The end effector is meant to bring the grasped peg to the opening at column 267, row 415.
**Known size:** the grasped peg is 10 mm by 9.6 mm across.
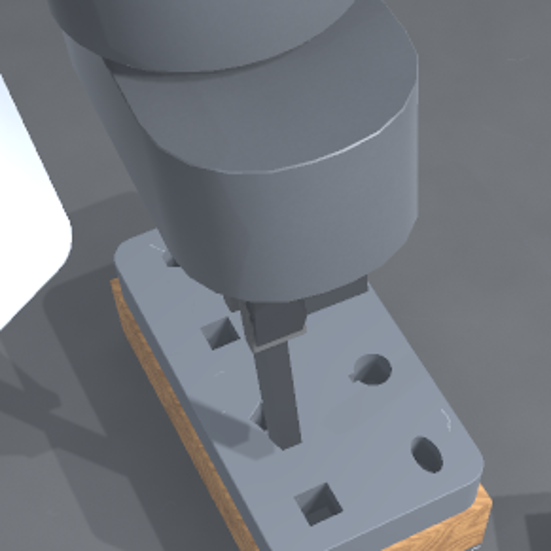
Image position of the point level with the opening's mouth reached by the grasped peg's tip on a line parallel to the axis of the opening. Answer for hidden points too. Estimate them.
[287, 455]
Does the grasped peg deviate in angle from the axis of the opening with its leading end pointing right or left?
Right
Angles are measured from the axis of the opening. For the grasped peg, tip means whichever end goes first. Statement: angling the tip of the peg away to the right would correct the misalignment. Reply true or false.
false
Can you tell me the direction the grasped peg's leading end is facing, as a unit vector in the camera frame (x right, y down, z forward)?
[0.07, 0.51, 0.86]
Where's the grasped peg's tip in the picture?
[286, 436]
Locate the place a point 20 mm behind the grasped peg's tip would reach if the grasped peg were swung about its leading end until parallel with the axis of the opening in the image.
[284, 399]
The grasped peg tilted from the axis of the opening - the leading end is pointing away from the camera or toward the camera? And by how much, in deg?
4.6° toward
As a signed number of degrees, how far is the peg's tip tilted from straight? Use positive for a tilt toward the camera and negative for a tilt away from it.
+4.6°
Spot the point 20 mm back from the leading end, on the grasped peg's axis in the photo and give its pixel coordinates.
[279, 395]
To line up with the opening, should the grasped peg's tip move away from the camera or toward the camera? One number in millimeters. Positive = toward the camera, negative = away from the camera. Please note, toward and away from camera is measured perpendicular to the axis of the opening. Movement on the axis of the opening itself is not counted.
-15
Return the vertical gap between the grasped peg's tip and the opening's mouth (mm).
12
